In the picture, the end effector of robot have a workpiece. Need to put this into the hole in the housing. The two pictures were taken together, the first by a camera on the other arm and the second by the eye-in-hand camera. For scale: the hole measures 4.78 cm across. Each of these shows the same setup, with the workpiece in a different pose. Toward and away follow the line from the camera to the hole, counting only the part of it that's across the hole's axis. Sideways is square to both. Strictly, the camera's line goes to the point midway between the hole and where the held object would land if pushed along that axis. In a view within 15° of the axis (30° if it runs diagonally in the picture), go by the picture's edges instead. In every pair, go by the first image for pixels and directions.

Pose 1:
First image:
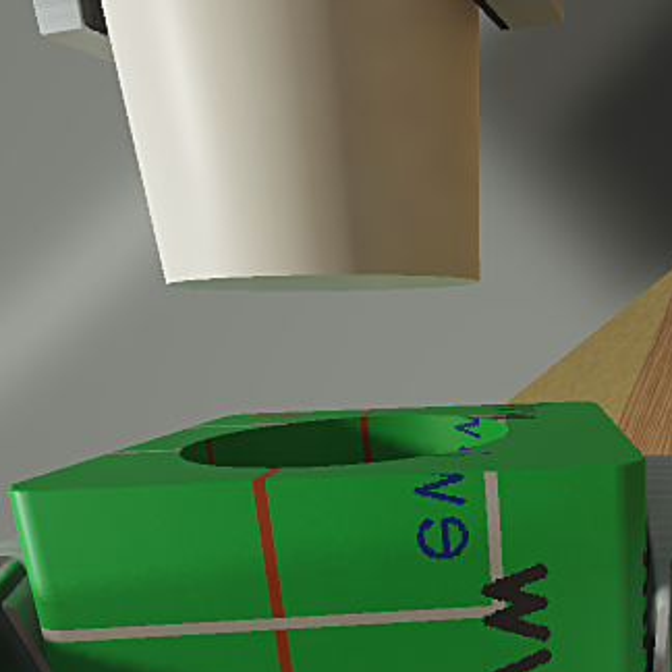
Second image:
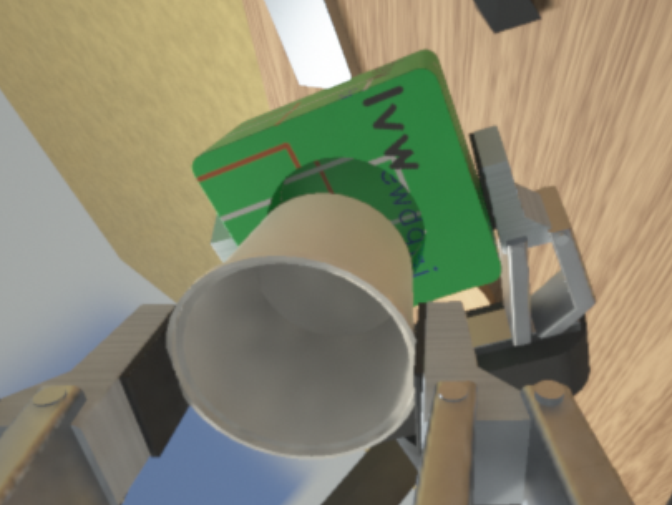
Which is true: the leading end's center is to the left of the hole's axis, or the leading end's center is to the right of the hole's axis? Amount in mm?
left, 0.6 mm
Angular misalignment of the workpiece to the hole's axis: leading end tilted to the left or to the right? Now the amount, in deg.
0 degrees
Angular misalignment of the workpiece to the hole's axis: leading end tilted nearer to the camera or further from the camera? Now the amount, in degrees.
0 degrees
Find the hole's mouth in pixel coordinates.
x=354, y=436

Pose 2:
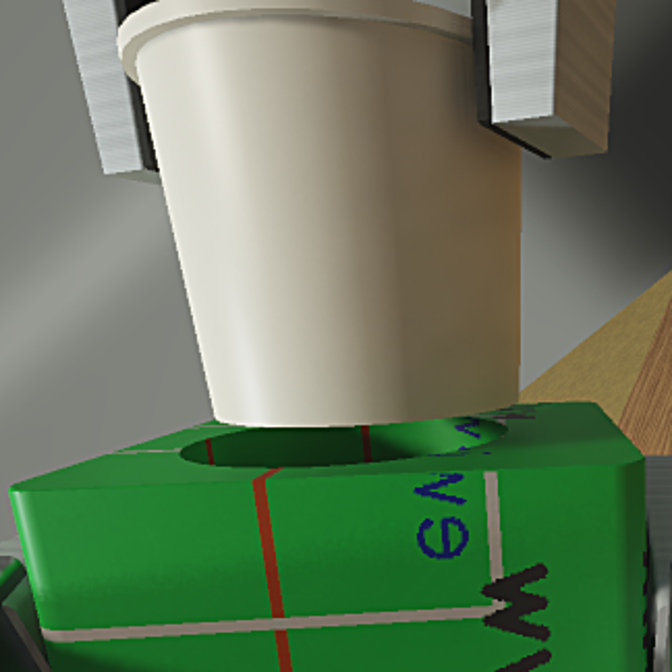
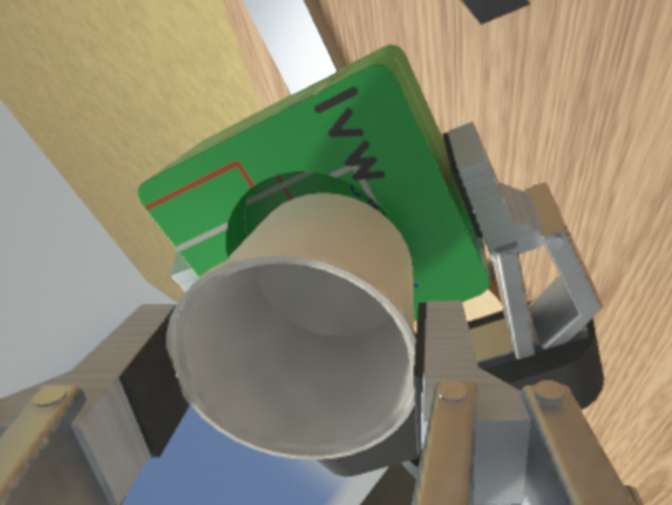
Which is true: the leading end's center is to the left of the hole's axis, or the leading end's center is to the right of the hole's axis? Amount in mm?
right, 3.7 mm
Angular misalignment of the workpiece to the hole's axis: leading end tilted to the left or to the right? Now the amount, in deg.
0 degrees
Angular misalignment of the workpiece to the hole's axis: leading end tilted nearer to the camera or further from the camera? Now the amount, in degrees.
0 degrees
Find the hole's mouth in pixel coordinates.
x=354, y=436

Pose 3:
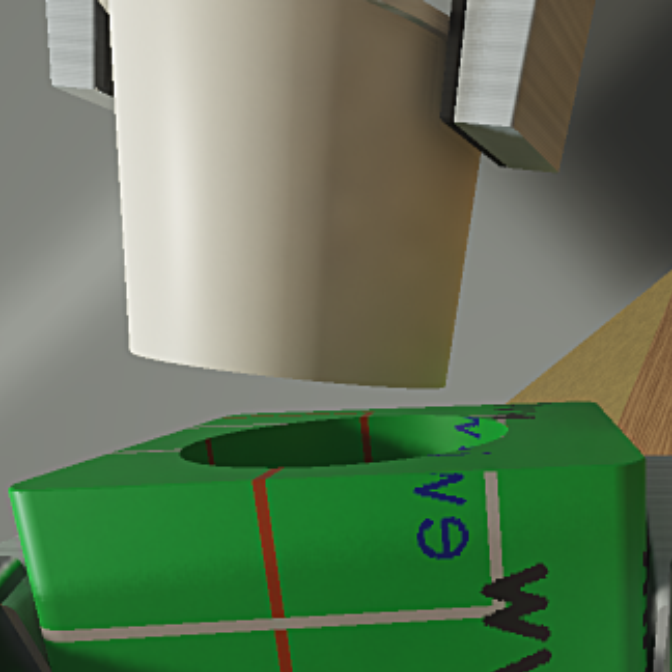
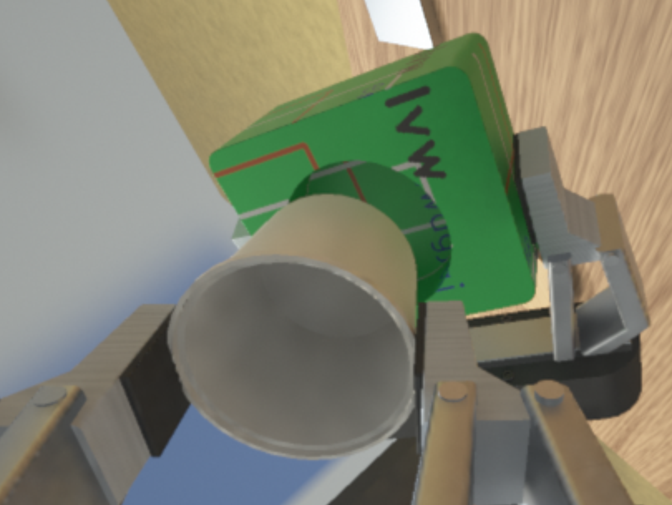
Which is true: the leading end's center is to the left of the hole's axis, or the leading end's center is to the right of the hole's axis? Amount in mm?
left, 6.5 mm
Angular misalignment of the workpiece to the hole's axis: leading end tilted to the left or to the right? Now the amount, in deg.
left, 10 degrees
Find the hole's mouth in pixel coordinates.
x=354, y=436

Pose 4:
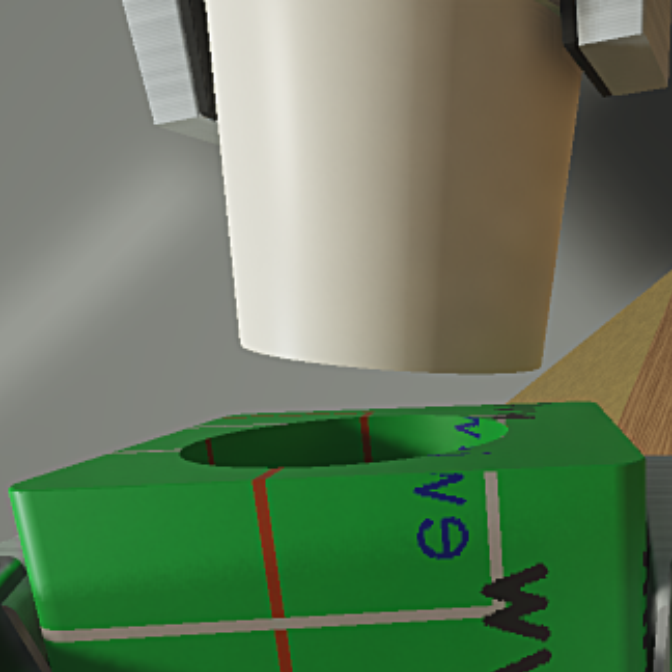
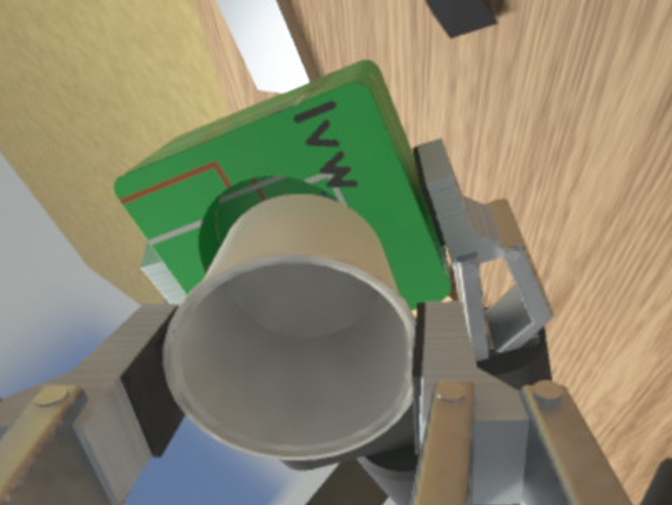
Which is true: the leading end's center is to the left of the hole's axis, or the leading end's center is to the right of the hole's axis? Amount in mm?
right, 7.8 mm
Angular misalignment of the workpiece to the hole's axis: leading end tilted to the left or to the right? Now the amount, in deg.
left, 6 degrees
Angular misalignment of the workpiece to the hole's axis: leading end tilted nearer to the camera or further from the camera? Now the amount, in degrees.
further, 4 degrees
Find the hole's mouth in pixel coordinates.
x=354, y=436

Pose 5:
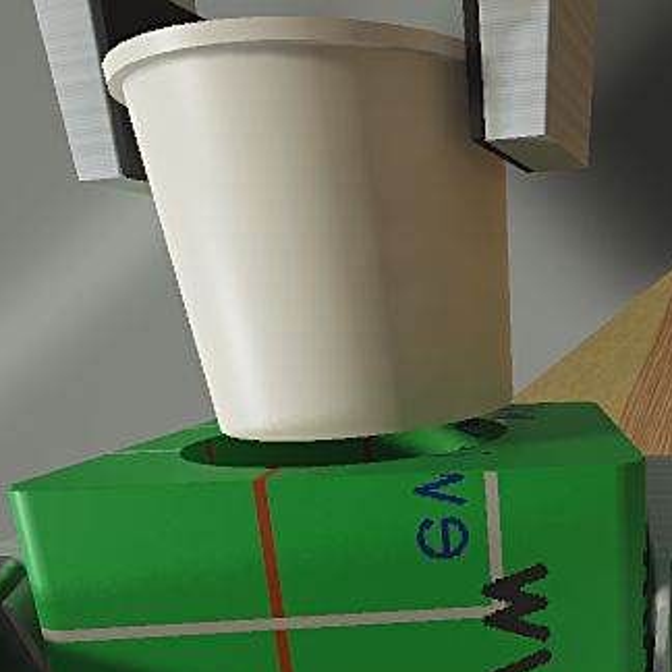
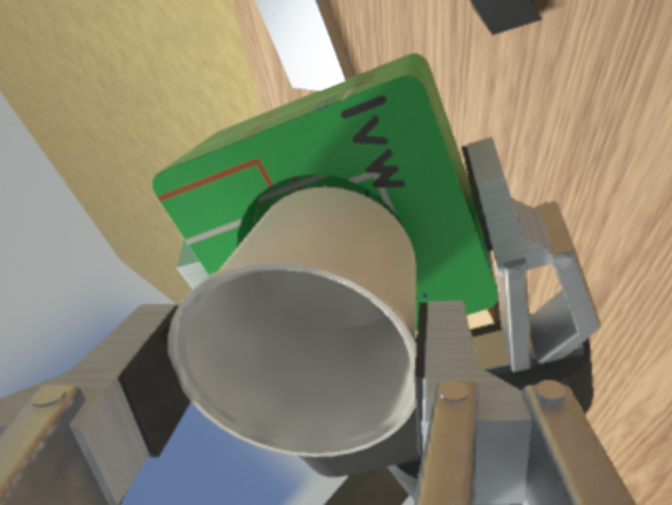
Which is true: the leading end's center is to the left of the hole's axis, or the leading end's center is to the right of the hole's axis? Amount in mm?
right, 3.4 mm
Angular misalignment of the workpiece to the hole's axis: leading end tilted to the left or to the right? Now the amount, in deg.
right, 3 degrees
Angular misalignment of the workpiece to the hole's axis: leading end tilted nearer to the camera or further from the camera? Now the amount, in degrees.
further, 3 degrees
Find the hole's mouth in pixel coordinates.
x=354, y=436

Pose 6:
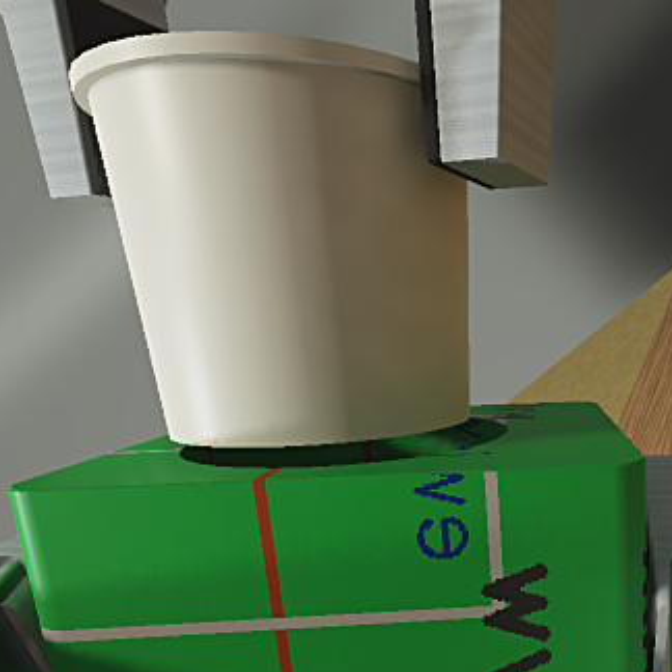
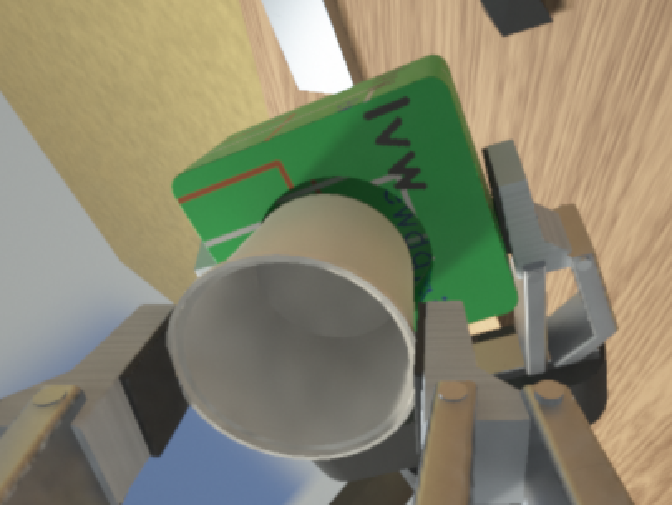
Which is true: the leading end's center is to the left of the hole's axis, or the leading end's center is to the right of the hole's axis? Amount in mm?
left, 3.3 mm
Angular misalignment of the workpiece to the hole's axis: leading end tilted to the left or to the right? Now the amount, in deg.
0 degrees
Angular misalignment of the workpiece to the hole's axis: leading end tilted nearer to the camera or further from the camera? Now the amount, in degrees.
0 degrees
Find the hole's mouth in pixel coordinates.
x=354, y=436
